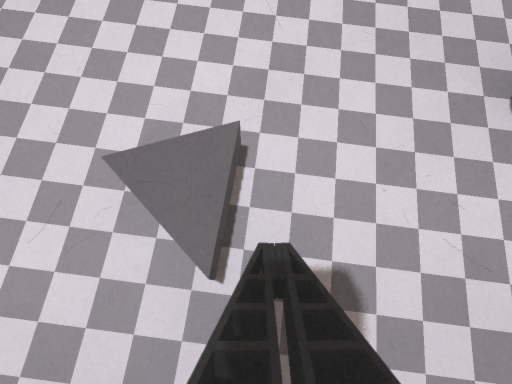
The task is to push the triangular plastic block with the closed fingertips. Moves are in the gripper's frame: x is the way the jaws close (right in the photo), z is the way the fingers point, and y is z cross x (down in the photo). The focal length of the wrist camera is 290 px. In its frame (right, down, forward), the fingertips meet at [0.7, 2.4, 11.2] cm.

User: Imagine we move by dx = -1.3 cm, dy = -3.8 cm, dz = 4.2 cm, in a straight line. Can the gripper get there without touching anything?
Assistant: No.

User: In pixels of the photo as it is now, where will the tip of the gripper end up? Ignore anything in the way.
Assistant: [242, 124]

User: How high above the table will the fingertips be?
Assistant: 1.2 cm
